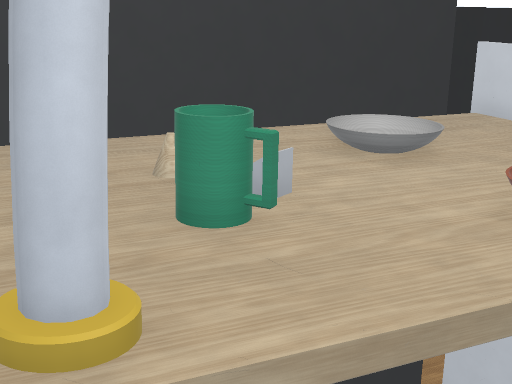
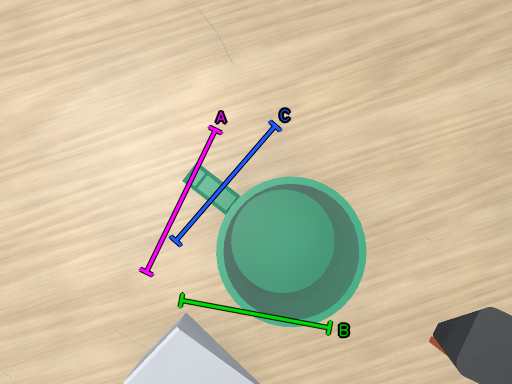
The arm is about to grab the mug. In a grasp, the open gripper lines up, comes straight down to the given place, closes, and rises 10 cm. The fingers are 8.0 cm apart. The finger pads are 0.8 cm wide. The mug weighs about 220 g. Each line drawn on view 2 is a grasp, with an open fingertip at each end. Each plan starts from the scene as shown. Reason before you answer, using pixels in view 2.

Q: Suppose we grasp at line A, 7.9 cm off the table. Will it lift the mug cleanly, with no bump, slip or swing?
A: Open fingertips: (146, 272) and (215, 130)
Way in: clear.
The fingers overlap it by 0.9 cm from their tips.
Width at the pads: 1.2 cm
Once gripped, the pads press on it head-on.
Weight: about 220 g
Center of mass: (276, 237), 5.4 cm horizontally from the middle of where it's gripped
The pads can hold that.
Answer: Yes

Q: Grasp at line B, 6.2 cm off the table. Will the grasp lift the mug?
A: Open fingertips: (181, 300) and (329, 327)
Way in: clear.
The fingers overlap it by 3.8 cm from their tips.
They meet a corner or a slope.
That's too steep for friction to hold.
Answer: No.
